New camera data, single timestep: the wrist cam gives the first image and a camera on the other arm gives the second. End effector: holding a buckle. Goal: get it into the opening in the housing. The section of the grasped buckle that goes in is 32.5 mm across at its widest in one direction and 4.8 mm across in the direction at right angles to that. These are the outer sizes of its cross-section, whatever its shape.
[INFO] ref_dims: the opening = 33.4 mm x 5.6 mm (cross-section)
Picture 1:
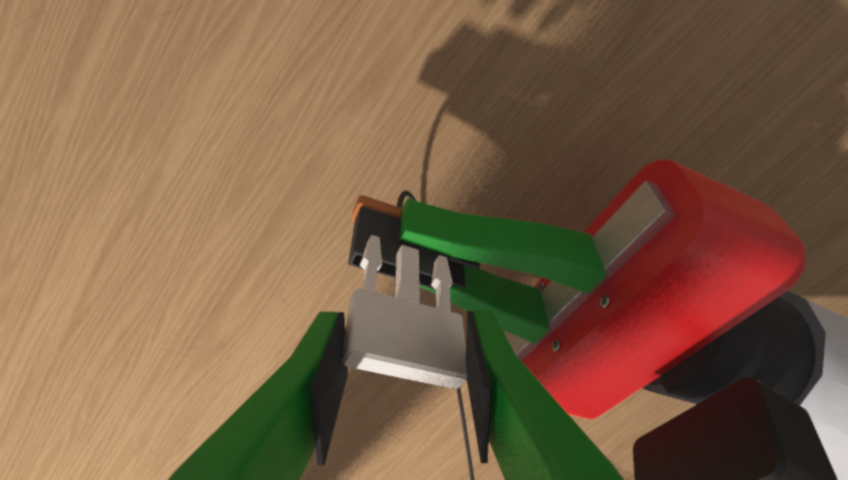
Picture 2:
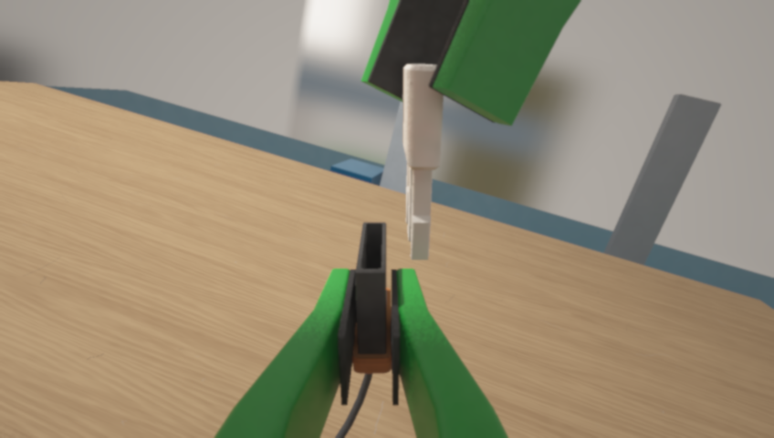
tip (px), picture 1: x=407, y=251
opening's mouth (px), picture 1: x=396, y=271
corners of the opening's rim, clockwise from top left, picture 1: x=356, y=254, x=438, y=278, x=432, y=287, x=351, y=264
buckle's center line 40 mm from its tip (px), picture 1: x=407, y=345
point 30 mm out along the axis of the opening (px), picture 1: x=393, y=337
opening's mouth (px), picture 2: x=372, y=243
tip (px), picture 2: x=416, y=238
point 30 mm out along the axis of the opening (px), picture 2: x=371, y=143
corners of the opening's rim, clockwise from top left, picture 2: x=366, y=223, x=382, y=223, x=381, y=269, x=360, y=269
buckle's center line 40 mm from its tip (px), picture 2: x=420, y=100
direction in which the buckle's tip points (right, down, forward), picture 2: [0.00, 0.93, 0.36]
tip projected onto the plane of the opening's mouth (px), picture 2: x=415, y=242
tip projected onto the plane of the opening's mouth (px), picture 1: x=407, y=248
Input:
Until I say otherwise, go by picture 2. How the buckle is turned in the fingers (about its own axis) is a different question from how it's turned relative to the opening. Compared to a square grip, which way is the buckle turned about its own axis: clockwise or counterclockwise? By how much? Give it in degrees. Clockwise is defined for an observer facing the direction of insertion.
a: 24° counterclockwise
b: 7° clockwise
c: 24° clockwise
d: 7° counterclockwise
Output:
c
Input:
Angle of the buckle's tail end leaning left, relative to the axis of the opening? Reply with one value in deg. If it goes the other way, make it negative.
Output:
0
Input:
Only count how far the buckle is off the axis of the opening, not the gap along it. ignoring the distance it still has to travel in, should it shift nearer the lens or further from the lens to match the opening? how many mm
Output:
nearer the lens, 0.8 mm
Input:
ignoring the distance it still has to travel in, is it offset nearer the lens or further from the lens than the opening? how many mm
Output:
further from the lens, 0.8 mm
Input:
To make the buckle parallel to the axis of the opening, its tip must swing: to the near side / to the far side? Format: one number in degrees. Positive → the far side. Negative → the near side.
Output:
0
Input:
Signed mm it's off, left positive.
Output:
-13.0 mm
